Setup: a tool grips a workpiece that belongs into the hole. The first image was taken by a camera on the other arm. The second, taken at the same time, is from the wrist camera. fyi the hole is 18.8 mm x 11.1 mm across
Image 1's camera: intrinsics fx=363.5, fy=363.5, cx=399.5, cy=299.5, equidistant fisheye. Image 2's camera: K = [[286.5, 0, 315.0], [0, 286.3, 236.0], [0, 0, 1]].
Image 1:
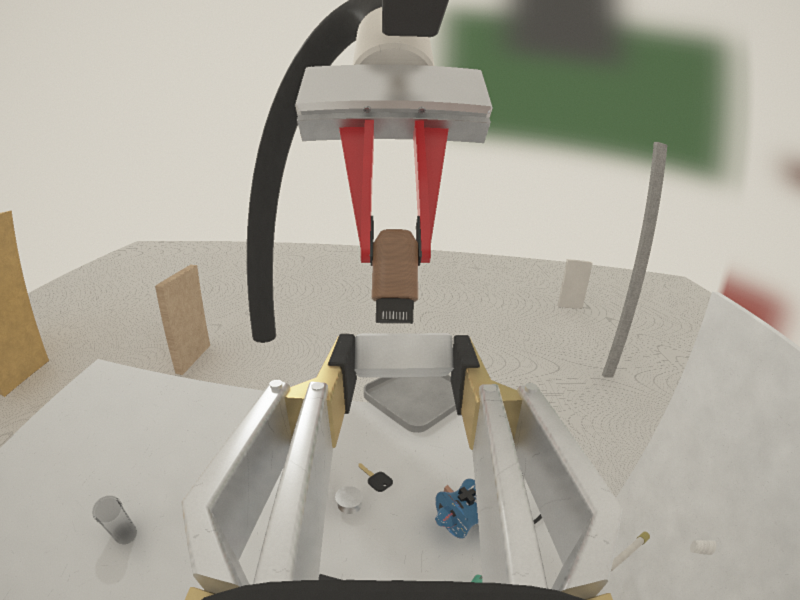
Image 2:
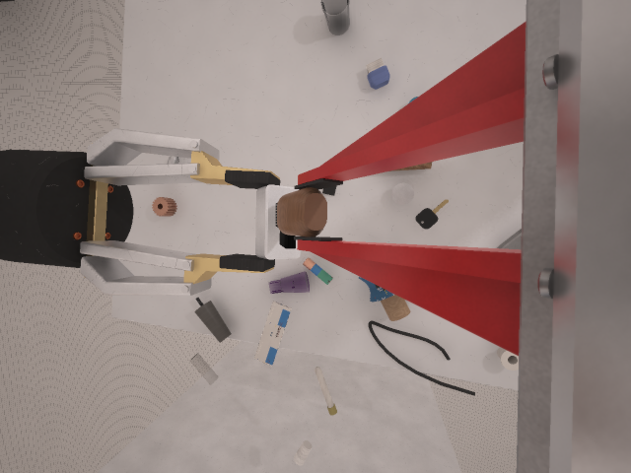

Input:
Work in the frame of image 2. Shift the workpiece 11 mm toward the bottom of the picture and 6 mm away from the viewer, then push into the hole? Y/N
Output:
No. Tilt the workpiece's back end 9° away from the viewer, pivoting on its tip. Then make that move, and slide it straight in.

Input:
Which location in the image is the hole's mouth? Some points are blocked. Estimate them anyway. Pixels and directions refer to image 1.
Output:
(416, 340)

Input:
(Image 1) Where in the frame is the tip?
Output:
(394, 321)

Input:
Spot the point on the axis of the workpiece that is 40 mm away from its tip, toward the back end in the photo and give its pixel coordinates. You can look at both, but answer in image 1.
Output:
(395, 243)

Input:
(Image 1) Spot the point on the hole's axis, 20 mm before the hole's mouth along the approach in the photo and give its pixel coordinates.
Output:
(415, 302)

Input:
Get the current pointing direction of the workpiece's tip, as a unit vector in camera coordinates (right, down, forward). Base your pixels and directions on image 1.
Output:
[-0.01, 0.98, -0.21]

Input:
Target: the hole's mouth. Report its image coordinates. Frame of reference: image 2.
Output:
(287, 233)

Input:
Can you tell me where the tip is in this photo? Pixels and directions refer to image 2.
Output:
(284, 215)

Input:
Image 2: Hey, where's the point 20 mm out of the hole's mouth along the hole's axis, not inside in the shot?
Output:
(304, 234)

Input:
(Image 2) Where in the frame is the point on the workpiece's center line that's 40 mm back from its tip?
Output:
(311, 212)

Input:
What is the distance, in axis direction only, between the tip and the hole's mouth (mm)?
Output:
8 mm

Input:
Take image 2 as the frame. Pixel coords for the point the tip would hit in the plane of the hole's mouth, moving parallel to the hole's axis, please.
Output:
(278, 215)

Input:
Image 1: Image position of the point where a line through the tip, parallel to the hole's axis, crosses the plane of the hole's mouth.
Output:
(394, 337)

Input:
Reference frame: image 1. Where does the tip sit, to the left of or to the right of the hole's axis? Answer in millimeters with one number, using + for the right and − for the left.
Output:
-10
